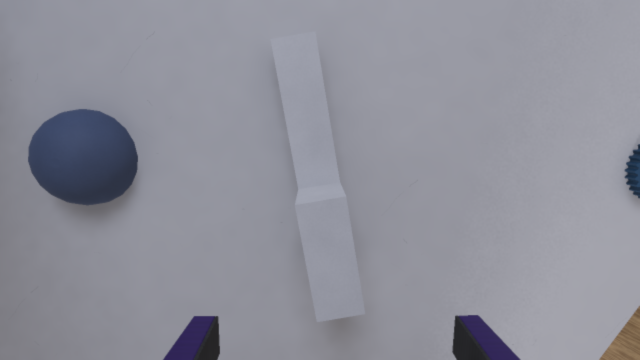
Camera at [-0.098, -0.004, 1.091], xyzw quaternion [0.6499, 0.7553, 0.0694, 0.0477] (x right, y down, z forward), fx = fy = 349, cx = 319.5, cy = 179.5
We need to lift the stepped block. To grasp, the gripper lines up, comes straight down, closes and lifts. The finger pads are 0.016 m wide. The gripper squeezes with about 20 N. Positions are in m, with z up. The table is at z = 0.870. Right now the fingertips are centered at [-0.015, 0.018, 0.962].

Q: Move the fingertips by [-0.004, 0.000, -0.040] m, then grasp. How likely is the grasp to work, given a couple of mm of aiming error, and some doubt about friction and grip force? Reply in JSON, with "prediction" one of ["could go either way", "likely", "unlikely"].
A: {"prediction": "likely"}
